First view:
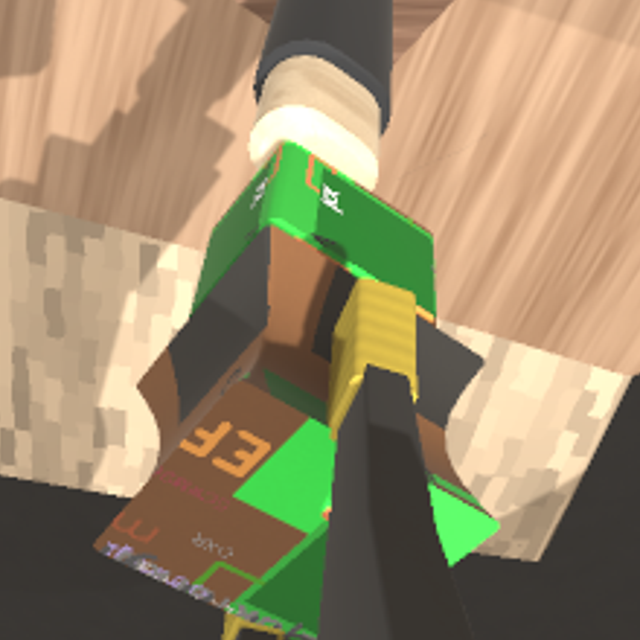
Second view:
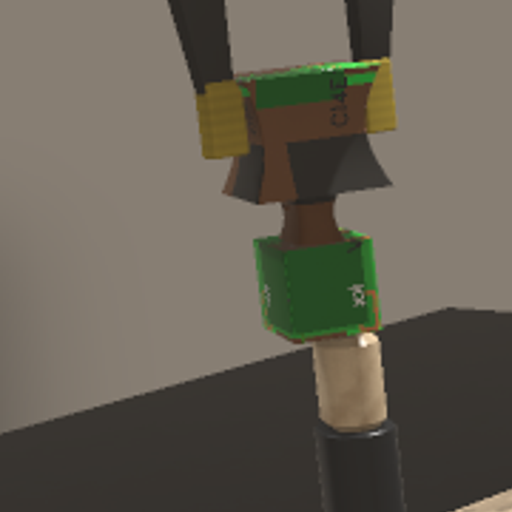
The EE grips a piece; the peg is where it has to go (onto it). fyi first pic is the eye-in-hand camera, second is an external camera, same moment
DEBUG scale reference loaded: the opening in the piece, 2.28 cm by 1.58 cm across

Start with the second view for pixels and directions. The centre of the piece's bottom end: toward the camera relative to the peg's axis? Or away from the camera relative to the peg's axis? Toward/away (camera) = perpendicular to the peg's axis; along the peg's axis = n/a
toward
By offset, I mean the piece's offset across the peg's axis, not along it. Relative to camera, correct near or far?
Far
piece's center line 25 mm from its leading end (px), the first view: x=311, y=326
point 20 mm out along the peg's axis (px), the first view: x=303, y=232
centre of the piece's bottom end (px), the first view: x=321, y=234
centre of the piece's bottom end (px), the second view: x=322, y=329
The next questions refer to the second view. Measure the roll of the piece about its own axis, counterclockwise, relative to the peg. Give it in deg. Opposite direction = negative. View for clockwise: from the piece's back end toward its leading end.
2
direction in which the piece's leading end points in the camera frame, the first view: [0.02, -0.69, 0.72]
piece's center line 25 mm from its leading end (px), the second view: x=310, y=232
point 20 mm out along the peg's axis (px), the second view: x=335, y=256
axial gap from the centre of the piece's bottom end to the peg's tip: 3.3 mm
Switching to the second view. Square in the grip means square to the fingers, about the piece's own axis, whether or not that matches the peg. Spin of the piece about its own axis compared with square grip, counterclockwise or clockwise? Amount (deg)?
17° clockwise
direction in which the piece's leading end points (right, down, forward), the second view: [0.10, 0.97, 0.21]
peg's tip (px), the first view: x=312, y=166
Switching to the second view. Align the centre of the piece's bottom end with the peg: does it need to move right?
yes
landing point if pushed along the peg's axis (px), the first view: x=322, y=223
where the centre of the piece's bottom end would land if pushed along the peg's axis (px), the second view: x=323, y=341
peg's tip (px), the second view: x=344, y=332
